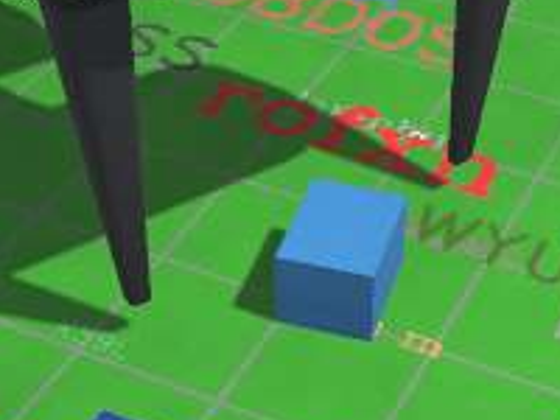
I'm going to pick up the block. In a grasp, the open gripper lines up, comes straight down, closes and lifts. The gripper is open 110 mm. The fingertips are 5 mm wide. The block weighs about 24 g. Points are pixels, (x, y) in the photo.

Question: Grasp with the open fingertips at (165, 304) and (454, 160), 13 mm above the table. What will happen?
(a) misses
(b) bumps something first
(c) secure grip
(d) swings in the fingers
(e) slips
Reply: e
